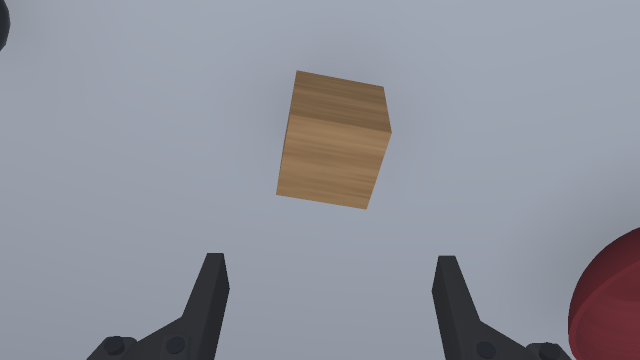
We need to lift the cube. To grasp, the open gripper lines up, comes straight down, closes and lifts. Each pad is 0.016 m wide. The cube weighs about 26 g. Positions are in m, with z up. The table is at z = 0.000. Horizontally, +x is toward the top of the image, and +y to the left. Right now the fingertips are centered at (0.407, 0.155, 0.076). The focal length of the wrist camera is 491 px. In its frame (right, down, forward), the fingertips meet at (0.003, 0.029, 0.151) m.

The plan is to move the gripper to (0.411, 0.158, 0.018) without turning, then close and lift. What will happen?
It's held firmly, and lifts cleanly.

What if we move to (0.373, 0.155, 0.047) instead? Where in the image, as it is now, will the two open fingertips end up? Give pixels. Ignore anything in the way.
(249, 276) and (410, 278)

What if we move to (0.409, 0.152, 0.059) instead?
(245, 230) and (438, 232)

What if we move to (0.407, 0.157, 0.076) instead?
(220, 271) and (428, 274)

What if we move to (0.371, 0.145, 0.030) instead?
(279, 248) and (429, 250)

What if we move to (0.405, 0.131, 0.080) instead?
(305, 287) and (518, 290)

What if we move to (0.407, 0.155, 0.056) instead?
(237, 227) and (425, 229)
